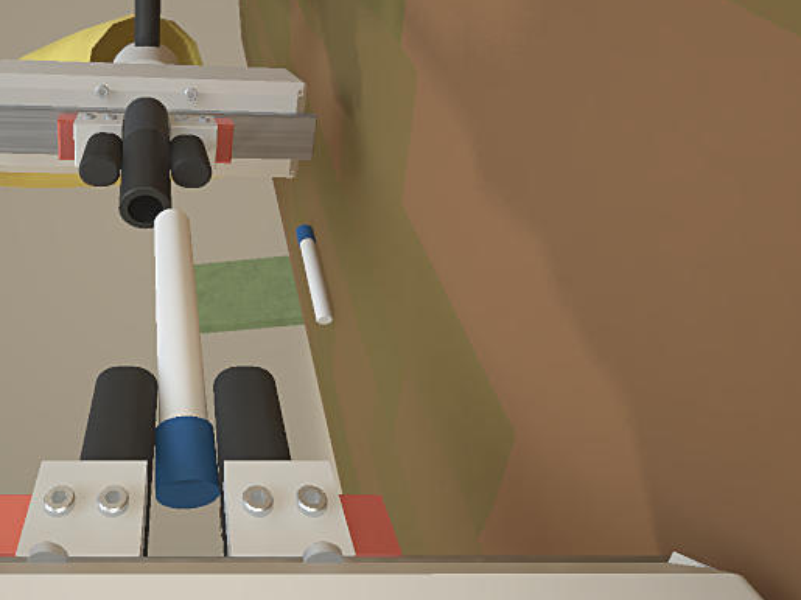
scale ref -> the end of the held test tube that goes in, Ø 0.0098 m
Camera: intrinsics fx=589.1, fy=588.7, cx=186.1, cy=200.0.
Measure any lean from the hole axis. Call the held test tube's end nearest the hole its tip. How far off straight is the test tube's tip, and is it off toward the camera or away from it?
2°, toward the camera
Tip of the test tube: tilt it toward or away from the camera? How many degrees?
Away, 2°
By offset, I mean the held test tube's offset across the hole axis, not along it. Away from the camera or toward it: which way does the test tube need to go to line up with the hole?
away
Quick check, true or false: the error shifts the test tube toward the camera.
True
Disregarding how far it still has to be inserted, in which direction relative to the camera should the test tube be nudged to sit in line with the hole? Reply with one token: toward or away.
away
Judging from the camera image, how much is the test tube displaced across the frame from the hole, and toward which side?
7.6 mm toward the right
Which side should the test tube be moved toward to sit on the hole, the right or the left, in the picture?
left
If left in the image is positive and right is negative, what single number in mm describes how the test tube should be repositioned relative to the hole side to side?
+7.6 mm
